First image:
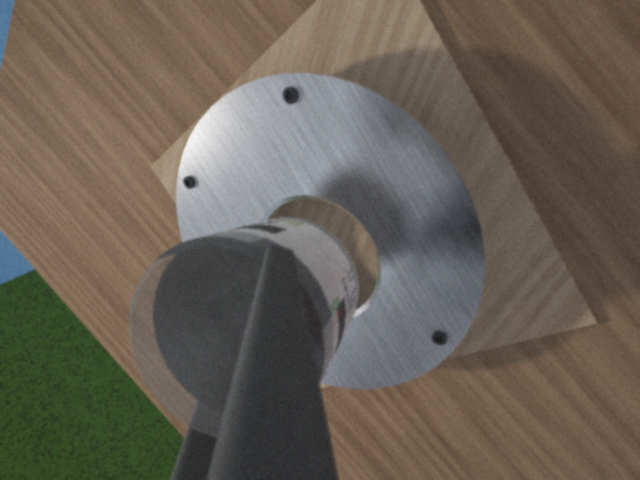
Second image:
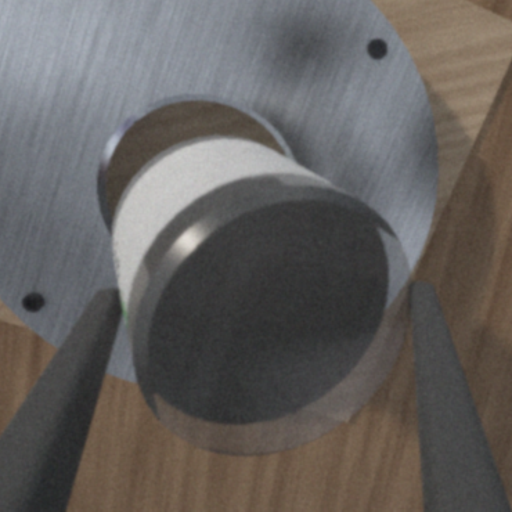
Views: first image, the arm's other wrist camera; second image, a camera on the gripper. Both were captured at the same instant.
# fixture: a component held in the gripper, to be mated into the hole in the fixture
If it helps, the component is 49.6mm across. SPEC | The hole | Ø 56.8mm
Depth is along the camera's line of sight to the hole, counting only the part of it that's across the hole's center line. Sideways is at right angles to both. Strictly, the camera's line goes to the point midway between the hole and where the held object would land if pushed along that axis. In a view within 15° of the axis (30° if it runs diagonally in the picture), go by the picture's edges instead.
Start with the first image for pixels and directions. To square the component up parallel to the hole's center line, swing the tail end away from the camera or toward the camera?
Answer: away
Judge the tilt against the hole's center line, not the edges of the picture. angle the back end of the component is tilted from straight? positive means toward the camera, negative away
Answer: +21°
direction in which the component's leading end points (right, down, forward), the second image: [-0.45, -0.23, 0.86]
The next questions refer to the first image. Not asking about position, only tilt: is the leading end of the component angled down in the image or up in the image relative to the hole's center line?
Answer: down
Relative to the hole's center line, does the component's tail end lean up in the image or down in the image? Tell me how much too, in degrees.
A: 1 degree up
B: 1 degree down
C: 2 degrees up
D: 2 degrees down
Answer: C
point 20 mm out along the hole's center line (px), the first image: (291, 283)
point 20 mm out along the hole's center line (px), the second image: (187, 212)
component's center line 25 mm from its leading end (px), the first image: (267, 304)
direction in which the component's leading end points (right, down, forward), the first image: [0.24, -0.15, 0.96]
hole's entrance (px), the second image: (201, 194)
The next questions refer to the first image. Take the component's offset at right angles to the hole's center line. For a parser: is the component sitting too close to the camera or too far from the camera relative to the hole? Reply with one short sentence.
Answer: It is too close to the camera.
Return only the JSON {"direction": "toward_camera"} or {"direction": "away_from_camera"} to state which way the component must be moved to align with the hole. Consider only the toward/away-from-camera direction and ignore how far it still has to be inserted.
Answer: {"direction": "away_from_camera"}
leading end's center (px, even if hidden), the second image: (217, 230)
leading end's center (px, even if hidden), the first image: (291, 284)
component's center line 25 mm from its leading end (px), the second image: (242, 264)
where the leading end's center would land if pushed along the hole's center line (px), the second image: (233, 199)
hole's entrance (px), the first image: (314, 261)
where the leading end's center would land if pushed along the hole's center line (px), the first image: (327, 250)
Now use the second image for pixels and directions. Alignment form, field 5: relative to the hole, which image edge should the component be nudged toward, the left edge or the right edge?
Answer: Left edge
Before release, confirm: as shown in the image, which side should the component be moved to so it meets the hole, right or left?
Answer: Left
